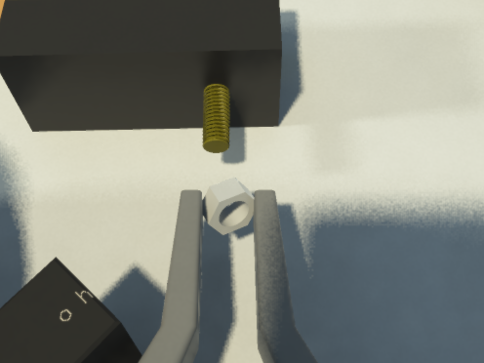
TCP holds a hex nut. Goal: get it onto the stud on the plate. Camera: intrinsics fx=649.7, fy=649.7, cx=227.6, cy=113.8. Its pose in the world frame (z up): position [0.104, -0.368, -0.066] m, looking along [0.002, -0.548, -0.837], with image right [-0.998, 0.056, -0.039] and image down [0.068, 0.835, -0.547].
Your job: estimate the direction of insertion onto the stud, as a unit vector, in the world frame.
[-0.06, -1.00, 0.00]

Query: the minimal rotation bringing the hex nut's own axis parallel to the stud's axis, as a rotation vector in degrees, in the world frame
[-18, 1, -26]

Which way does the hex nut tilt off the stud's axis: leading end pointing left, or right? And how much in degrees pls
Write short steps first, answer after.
Leading end at (223, 197)
10 mm back along its center line: (244, 230)
If it were straight, that would be at (222, 244)
The difference has a component of 21.7 px right
At about 5.15 px/mm, that's 21.7 / 5.15 = 4.2 mm
Its tail end leans asin(4.2 / 10) = 25° that way, so its leading end points left
Final answer: left, 25°

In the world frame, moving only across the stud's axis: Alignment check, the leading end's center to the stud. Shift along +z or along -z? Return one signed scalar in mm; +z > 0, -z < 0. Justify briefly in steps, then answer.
Move right ≈ -1.6 mm, along [-1.00, 0.06, -0.05]
Move farther from the camera ≈ 0.3 mm, along [0.05, 0.00, -1.00]
z: -1.6 × -0.05 + 0.3 × -1.0 = -0.2 mm
Final answer: -0.2

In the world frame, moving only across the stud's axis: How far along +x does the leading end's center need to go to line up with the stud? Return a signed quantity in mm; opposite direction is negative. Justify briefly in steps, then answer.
Move right ≈ -1.6 mm, along [-1.00, 0.06, -0.05]
Move farther from the camera ≈ 0.3 mm, along [0.05, 0.00, -1.00]
x: -1.6 × -1.0 + 0.3 × 0.05 = 1.6 mm
Final answer: 1.6

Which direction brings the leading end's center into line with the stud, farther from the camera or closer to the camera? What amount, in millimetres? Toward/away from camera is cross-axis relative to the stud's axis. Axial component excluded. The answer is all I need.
farther, 0.3 mm

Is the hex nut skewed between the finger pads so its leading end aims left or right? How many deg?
left, 25°

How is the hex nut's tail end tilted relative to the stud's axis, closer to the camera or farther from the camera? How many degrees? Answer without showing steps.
closer, 20°

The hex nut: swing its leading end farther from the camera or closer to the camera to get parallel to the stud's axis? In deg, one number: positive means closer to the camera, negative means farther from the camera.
20
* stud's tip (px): (215, 146)
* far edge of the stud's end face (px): (215, 153)
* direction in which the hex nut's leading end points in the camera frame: [-0.43, -0.54, 0.72]
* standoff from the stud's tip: 12.1 mm
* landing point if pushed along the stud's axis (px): (223, 146)
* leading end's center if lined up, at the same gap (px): (215, 198)
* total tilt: 32°
